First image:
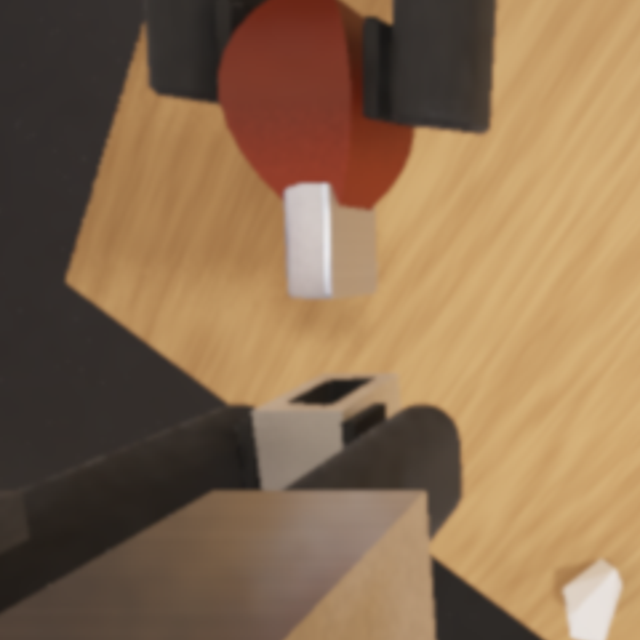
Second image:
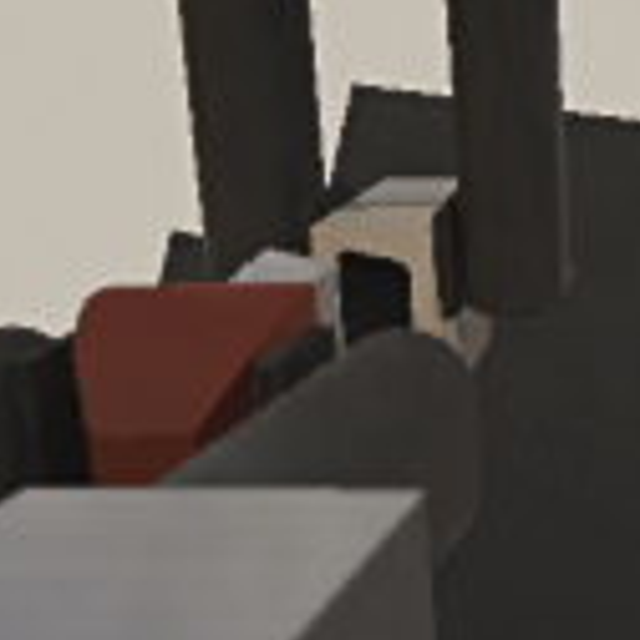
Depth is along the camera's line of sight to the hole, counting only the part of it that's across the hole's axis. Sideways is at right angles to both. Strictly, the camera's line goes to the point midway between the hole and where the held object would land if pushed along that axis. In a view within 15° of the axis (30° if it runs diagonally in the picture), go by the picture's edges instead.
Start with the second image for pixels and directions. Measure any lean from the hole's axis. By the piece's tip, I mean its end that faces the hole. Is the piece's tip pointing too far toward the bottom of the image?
No
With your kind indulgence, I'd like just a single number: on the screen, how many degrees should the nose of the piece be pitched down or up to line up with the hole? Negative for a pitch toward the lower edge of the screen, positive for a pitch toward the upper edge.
-5°
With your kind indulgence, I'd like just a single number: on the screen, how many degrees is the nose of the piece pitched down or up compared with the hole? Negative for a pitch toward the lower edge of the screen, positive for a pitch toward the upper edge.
+5°
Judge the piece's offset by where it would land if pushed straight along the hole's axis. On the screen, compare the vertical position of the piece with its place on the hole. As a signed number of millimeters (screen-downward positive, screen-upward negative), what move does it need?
+4.0 mm
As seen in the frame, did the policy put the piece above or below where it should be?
Above
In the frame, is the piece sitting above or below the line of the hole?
Above
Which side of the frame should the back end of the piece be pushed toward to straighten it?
Right
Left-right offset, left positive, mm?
3.7 mm
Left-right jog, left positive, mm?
-3.7 mm
